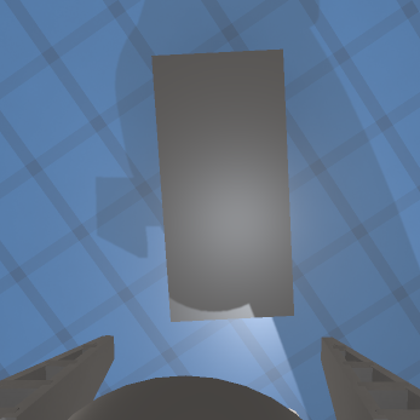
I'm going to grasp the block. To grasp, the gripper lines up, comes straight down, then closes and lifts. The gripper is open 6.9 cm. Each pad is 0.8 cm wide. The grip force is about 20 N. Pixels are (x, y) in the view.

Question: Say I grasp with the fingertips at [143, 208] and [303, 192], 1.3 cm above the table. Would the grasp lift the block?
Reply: Yes
